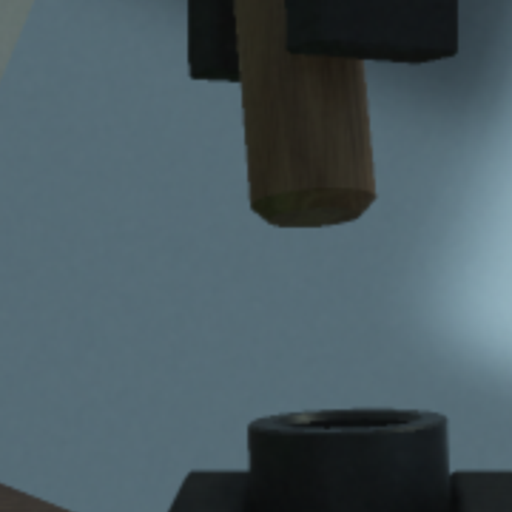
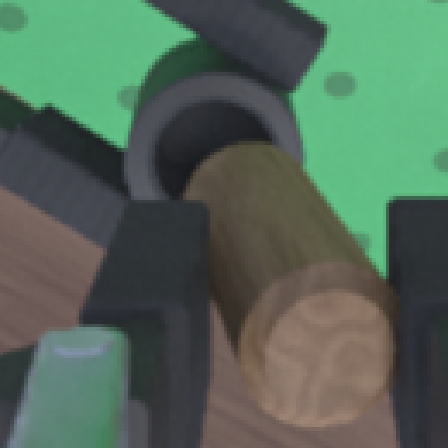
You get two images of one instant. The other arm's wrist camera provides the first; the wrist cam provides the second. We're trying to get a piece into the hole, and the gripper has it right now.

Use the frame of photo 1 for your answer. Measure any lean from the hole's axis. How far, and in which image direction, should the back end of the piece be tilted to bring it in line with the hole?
3° to the right

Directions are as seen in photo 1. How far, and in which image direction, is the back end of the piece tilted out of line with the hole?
3° to the left

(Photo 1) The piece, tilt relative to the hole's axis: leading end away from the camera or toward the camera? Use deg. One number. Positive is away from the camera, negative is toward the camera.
-8

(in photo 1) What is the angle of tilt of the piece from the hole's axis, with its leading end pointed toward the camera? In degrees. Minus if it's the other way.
8

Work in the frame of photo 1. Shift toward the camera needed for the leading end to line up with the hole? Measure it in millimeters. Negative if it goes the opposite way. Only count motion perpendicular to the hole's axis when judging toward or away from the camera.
2.4

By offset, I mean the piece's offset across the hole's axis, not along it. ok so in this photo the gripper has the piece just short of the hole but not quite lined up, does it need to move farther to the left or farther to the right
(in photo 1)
farther to the right

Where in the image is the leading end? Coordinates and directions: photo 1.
(314, 218)

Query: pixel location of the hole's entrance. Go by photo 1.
(347, 419)

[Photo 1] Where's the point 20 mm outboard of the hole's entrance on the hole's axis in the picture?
(342, 259)

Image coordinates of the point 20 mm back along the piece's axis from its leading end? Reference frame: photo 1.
(302, 65)

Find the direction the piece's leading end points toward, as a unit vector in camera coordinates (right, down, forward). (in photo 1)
[0.09, 0.99, -0.11]

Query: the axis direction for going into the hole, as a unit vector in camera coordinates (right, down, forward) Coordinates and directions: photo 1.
[0.03, 1.00, 0.03]

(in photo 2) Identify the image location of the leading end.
(246, 202)

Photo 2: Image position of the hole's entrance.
(214, 161)

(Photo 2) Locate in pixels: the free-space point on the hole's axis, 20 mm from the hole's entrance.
(215, 203)

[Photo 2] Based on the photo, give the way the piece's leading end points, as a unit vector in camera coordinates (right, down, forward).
[-0.25, -0.15, 0.96]

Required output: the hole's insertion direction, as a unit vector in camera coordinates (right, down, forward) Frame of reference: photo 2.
[-0.10, -0.13, 0.99]

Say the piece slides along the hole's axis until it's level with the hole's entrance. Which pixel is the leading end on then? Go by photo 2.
(242, 149)

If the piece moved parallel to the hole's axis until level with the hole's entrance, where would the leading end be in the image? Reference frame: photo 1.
(321, 417)

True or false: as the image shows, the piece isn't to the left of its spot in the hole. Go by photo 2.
True

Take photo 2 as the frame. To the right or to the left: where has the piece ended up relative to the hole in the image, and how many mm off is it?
To the right, 3.8 mm

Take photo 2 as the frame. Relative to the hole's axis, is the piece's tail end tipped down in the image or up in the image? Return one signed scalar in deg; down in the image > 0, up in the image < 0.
2

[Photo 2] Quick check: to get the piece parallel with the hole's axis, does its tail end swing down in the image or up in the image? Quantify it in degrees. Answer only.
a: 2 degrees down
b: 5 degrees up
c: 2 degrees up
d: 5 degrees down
c
